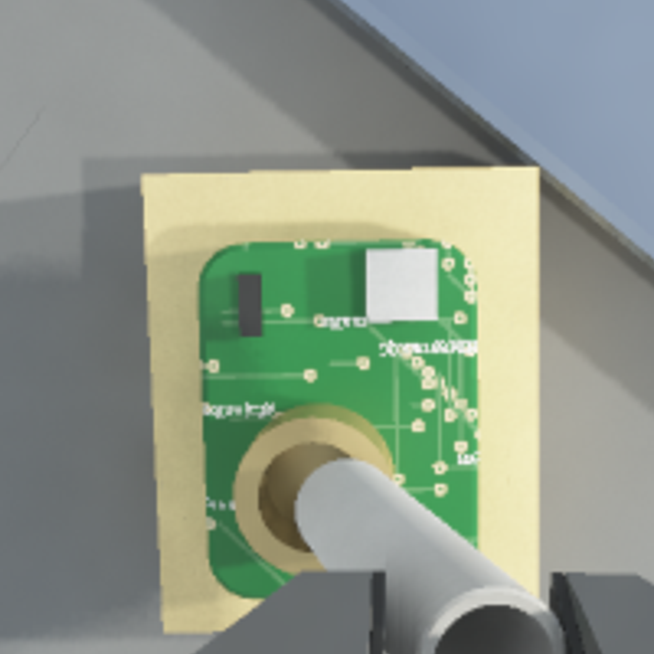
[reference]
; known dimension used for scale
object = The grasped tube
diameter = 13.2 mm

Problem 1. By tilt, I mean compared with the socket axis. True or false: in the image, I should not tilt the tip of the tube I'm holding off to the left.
True

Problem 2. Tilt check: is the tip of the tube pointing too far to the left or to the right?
left

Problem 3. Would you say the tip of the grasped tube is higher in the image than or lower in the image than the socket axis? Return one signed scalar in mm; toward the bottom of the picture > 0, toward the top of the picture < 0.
0.9

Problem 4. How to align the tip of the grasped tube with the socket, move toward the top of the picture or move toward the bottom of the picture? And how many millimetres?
0.9 mm up

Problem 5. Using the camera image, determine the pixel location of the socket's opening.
(313, 497)

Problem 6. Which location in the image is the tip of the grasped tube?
(346, 509)

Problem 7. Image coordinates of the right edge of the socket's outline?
(370, 498)

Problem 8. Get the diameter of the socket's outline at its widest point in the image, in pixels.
113

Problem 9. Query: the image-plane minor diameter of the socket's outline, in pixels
110

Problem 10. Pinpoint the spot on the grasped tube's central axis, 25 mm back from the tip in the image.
(383, 549)

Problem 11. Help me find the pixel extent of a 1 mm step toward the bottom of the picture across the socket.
7.5

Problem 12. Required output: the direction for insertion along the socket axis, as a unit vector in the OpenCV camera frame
[0.01, -0.18, 0.98]

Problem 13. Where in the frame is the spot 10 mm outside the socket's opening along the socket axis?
(310, 511)

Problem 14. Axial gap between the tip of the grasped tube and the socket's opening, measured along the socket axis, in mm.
Can't tell exactly from nearly end-on: probably 0 to 9 mm. A side view would settle it.

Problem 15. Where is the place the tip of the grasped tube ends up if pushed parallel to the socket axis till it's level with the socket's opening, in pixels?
(347, 505)

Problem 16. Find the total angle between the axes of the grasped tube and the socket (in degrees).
11
